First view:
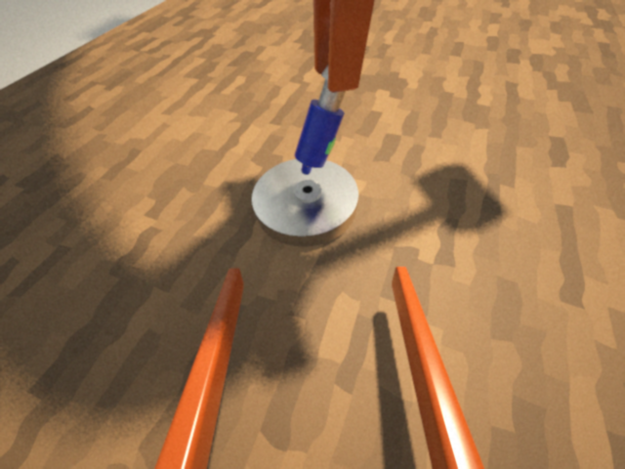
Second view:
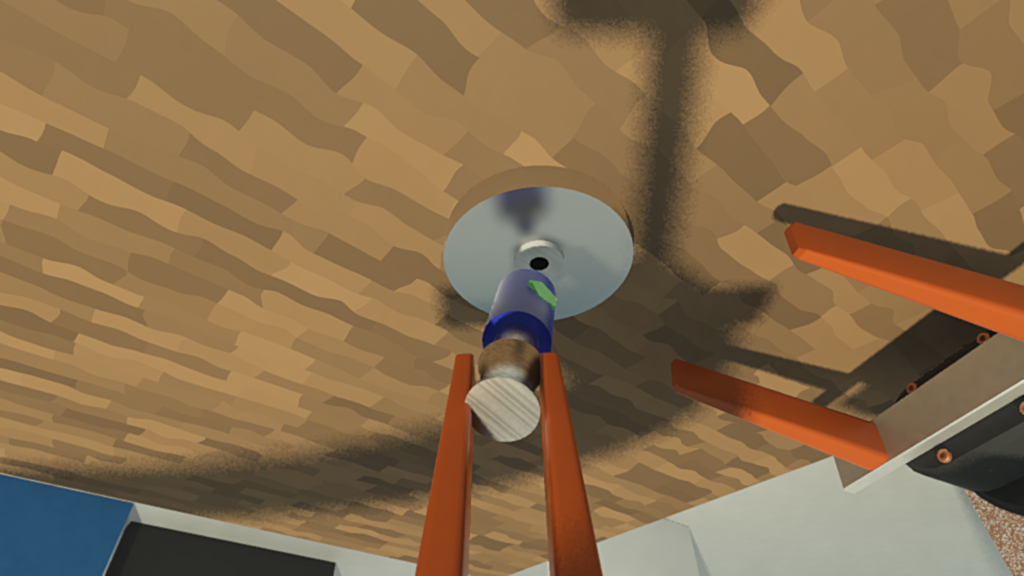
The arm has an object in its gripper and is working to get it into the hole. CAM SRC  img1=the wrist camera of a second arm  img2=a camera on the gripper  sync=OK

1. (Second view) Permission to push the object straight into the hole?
Not yet. Tilt the object's tail end 5° to the right and 25° further from the camera, pivoting on its tip. Move the object 4 mm to the right and 1 mm further from the camera. Then push it straight in.

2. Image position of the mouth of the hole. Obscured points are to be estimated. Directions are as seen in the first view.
(307, 189)

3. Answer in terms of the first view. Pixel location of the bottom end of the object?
(305, 172)

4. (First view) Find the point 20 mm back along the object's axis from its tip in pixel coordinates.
(315, 142)

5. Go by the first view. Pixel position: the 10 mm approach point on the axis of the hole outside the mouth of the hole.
(306, 177)

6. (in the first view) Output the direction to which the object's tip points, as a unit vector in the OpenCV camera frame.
[-0.33, 0.74, 0.59]

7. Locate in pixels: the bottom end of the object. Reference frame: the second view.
(528, 285)

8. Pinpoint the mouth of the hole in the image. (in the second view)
(539, 263)

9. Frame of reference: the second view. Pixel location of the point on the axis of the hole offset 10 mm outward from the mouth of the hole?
(540, 285)

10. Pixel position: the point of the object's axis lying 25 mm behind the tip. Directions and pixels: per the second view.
(521, 318)

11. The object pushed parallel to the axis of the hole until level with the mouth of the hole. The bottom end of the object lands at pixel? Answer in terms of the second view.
(527, 263)

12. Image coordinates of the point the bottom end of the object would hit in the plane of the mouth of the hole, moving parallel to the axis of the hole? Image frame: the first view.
(306, 185)

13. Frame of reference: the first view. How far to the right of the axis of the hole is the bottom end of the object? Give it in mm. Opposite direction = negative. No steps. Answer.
-1
